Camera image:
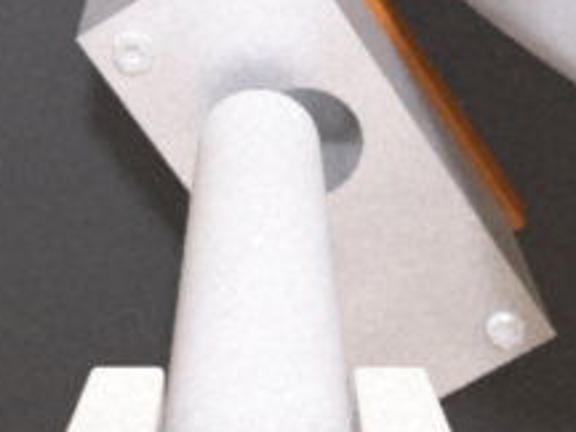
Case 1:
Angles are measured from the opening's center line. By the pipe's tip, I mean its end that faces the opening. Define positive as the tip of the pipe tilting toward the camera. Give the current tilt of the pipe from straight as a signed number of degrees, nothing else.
-6

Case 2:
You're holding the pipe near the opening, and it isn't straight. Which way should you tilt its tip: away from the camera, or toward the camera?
toward

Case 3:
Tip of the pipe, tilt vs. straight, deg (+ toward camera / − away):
-6°

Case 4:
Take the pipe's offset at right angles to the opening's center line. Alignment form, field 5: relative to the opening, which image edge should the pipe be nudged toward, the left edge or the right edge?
Right edge

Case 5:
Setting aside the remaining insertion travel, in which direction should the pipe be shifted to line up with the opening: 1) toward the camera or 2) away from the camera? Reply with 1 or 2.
2
